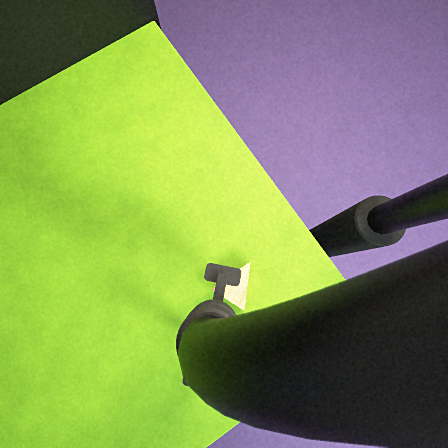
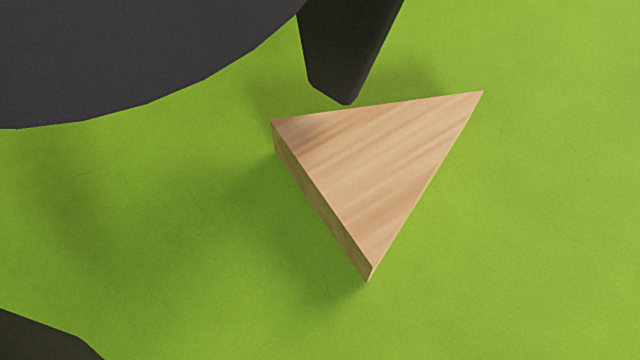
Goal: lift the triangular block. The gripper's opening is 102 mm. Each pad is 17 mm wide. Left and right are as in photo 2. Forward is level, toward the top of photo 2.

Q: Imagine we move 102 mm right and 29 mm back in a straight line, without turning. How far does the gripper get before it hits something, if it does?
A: All the way
